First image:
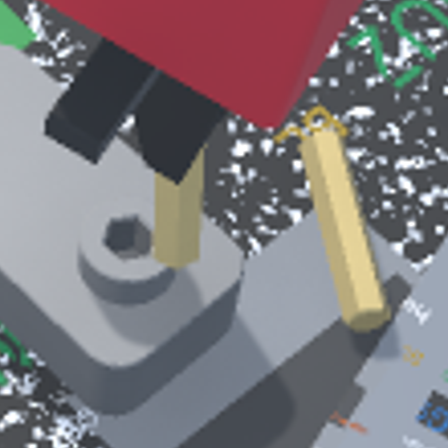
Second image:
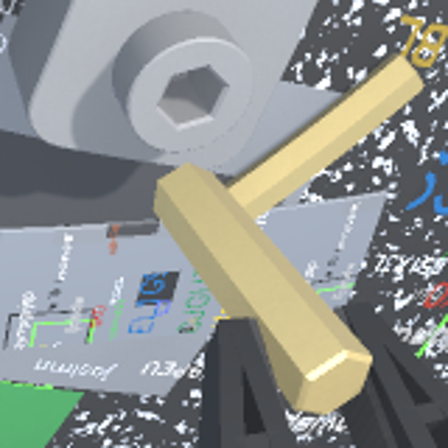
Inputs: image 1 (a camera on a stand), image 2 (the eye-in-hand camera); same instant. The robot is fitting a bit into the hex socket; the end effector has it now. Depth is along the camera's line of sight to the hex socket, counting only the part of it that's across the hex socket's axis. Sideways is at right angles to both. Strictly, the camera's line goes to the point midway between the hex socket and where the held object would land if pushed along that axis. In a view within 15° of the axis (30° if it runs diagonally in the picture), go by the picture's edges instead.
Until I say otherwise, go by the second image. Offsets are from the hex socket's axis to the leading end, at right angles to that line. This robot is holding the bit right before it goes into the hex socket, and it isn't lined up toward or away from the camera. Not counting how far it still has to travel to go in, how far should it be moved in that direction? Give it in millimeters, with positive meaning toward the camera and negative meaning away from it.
+8.1 mm
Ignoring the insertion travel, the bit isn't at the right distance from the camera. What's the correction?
Bring it closer to the camera.
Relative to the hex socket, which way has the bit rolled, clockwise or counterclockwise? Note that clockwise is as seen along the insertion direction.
Counterclockwise
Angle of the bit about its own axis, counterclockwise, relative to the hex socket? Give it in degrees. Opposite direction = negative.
16
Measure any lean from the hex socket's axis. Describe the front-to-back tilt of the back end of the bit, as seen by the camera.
Leaning toward the camera
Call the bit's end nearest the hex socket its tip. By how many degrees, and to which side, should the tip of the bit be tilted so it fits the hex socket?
7° to the right
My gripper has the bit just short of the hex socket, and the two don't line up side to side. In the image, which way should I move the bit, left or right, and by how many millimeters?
Right, 7.7 mm
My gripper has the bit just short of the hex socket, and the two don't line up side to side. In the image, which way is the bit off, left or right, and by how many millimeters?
Left, 7.7 mm
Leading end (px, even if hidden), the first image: [176, 251]
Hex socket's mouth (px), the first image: [130, 237]
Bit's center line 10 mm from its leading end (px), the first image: [177, 217]
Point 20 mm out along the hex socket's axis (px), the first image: [137, 180]
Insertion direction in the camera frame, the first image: [0.02, 0.48, 0.88]
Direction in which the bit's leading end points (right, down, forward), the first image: [0.07, 0.58, 0.81]
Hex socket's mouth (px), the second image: [192, 98]
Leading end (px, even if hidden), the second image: [181, 189]
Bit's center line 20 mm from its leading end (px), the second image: [240, 264]
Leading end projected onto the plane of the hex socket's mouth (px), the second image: [166, 159]
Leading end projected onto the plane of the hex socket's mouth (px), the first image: [172, 272]
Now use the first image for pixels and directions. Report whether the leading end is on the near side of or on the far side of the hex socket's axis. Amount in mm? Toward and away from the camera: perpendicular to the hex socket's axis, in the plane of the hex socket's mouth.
6.4 mm to the near side
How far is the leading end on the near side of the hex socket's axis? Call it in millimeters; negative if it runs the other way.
6.4
